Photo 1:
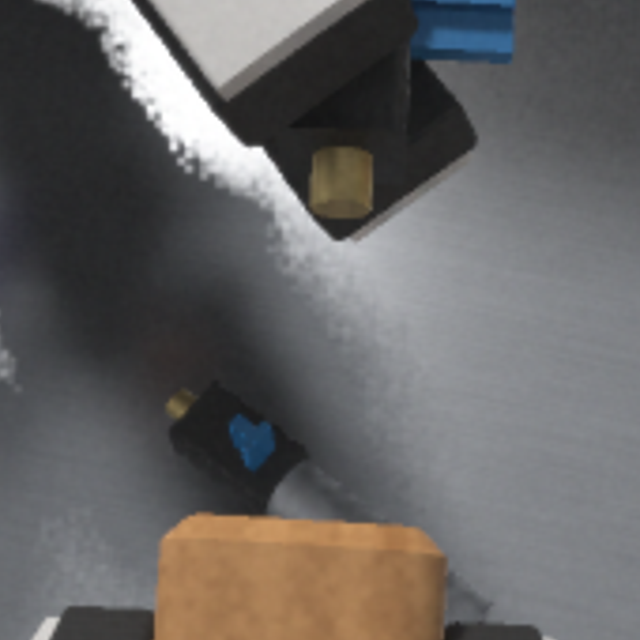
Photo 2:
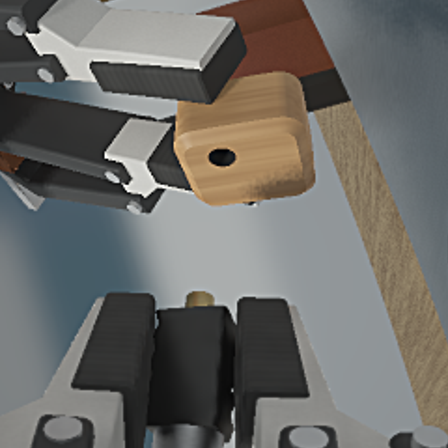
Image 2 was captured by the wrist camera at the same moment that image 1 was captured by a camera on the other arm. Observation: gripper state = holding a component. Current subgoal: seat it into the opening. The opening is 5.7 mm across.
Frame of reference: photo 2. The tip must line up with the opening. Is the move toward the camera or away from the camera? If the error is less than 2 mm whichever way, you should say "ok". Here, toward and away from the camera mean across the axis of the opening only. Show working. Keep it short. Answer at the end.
Photo 2: tip at [200, 297], opening at [222, 157]
Photo 1: tip at [340, 209], opening at [245, 525]
Let g be the gap along the axis, d the offset away from photo 2's camera, and s the offset to the right in photo 2
s ≈ -3.3 mm
In photo 2 it looks 26.1 mm out along the axis: 0.74 g + 0.67 d + 0.01 s = 26.1
In photo 1 it looks 6.1 mm across the axis (right is positive): 0.92 d + 0.38 s = 6.1
Solving: g = 28.1 mm, d = 8.0 mm
=> Toward

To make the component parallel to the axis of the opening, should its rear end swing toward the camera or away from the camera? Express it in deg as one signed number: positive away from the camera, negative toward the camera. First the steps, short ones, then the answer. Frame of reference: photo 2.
Tip at [200, 297]
20 mm back along its center line: [191, 398]
If it were straight, that would be at [195, 398]
The difference has a component of 0.2 px toward the camera
At about 1.9 px/mm, that's 0.2 / 1.9 = 0.1 mm
Its rear end leans asin(0.1 / 20) = 0° that way
=> 0

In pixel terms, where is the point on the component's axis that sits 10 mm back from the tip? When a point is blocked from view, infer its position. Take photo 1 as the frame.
[345, 107]

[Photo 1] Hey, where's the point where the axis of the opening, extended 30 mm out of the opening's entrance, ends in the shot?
[270, 207]

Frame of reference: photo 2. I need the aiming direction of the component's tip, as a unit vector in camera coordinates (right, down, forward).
[0.07, -0.86, 0.51]

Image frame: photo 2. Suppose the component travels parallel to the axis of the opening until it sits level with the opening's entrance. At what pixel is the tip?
[205, 182]

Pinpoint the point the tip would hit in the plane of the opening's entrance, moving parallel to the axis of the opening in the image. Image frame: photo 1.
[319, 523]

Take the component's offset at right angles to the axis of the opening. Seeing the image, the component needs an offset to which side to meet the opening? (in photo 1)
The left
